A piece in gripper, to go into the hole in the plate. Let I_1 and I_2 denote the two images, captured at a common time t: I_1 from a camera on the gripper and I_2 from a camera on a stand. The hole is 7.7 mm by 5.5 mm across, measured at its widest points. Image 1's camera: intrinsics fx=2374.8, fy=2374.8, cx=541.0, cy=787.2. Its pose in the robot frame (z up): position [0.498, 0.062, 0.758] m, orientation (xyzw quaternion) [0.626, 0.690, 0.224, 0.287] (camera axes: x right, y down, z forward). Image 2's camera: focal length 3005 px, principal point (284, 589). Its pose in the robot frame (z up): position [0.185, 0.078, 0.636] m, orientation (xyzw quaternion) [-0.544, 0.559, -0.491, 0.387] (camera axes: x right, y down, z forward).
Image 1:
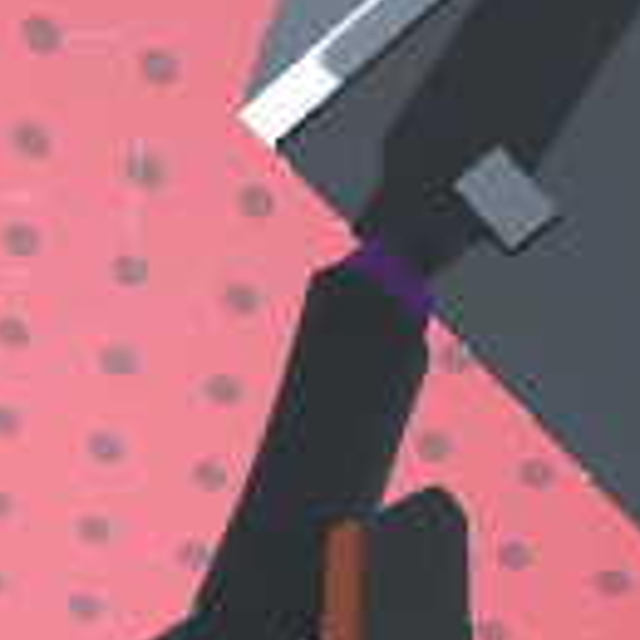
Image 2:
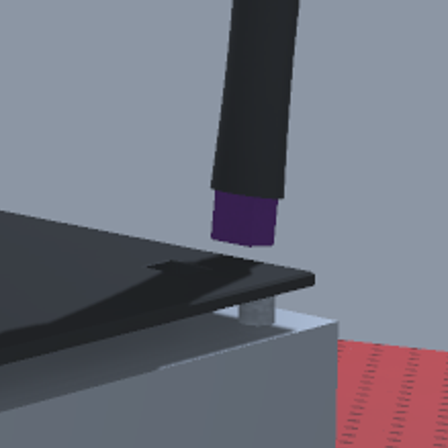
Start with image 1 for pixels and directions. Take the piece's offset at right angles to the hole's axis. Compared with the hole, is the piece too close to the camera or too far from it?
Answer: Too far

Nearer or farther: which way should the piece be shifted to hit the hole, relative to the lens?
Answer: Nearer

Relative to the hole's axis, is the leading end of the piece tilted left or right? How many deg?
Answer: 5° right

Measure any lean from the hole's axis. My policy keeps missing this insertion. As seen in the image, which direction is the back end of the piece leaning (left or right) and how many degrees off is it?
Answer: Left, 5 degrees

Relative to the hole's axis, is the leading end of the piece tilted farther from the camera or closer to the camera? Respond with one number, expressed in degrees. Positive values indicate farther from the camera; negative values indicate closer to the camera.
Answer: -6

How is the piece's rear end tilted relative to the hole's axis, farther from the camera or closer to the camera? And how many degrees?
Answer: 6° farther

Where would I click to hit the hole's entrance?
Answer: (505, 203)

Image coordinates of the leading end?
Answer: (383, 281)

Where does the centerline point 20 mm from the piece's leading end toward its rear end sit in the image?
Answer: (339, 419)

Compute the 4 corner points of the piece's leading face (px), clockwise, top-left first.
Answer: (330, 265), (376, 231), (436, 297), (390, 329)

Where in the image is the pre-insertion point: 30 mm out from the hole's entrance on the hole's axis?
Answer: (494, 380)

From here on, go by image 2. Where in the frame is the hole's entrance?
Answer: (176, 267)

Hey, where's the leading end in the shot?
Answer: (241, 243)

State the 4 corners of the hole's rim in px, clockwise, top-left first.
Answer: (142, 266), (169, 260), (211, 268), (184, 275)

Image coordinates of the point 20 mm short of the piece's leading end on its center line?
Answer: (256, 97)

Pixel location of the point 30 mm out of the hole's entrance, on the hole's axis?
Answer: (177, 45)

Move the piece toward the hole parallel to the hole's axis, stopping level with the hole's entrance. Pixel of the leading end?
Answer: (241, 256)

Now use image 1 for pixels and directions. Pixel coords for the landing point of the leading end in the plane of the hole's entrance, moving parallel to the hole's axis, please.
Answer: (384, 270)

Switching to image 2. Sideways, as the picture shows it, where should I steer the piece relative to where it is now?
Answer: Further left

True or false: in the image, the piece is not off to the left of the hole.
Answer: True
